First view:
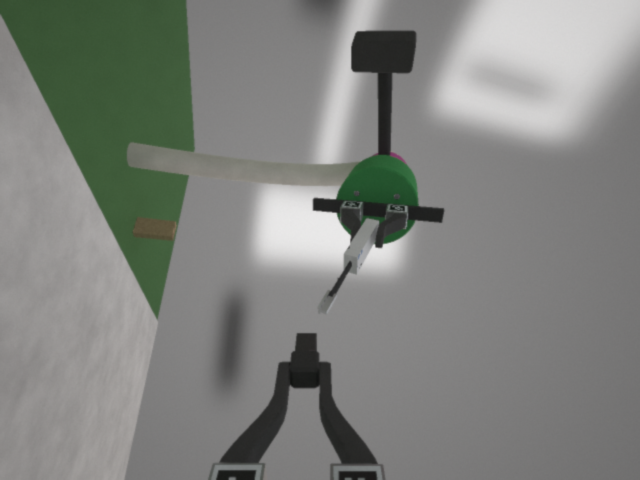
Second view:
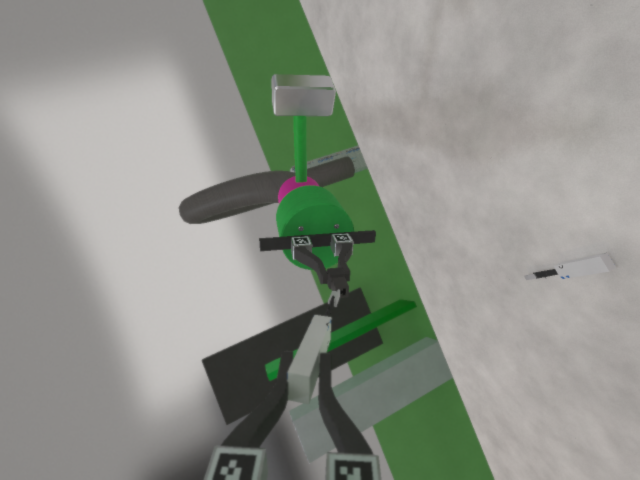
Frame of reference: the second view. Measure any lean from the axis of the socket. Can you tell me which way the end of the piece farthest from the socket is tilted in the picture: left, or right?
Left

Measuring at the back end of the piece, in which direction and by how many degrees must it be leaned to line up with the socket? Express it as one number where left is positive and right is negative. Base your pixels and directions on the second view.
-19.3°

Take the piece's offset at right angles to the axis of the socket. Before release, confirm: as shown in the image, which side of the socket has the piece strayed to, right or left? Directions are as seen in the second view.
Left

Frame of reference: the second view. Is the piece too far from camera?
No

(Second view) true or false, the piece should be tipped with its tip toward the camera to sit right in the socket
true
